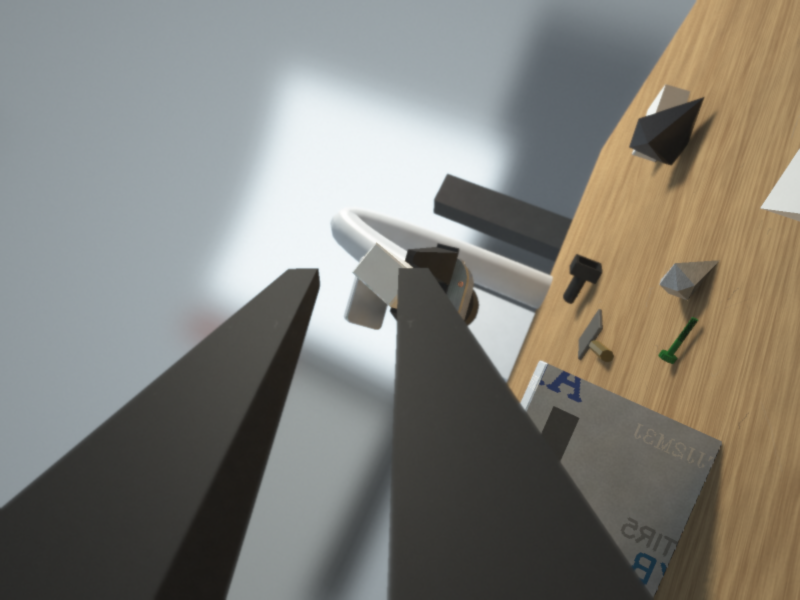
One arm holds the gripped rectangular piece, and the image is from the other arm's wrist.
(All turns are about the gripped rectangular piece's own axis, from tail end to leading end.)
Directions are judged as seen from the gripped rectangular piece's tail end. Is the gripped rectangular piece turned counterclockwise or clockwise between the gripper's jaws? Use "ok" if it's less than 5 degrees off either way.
Counterclockwise
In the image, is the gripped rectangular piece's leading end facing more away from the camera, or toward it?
Toward
